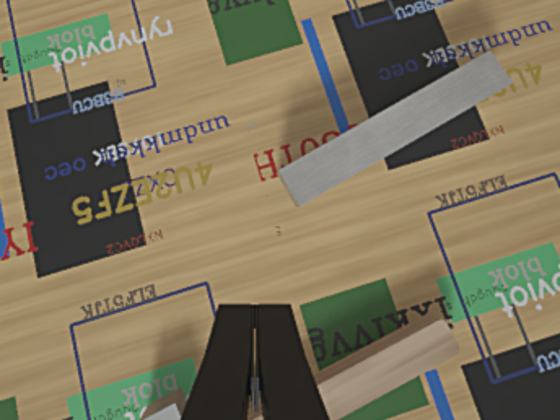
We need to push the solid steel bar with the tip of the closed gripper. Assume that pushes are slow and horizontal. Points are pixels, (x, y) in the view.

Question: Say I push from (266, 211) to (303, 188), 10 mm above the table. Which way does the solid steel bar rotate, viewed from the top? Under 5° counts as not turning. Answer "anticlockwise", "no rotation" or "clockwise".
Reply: no rotation
